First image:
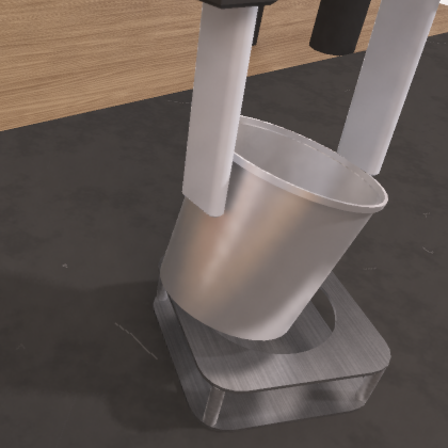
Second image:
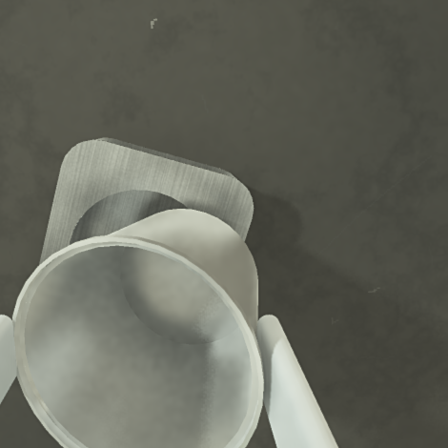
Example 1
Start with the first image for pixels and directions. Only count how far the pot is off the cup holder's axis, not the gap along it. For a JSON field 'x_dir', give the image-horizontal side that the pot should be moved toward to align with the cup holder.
right

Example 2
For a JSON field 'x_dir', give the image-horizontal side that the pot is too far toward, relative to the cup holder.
left

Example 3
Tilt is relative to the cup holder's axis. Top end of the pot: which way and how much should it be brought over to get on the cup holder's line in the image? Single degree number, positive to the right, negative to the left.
-11°

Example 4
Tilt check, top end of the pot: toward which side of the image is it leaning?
Right

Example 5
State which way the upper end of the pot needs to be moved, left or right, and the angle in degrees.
Left, 11 degrees

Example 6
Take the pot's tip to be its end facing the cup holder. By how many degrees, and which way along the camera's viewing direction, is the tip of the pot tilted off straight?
11° toward the camera

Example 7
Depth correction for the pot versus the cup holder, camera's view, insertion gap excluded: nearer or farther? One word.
farther

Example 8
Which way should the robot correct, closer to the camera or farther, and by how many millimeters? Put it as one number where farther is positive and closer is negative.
+9.9 mm

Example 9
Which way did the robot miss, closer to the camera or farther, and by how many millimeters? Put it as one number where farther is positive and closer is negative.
-9.9 mm
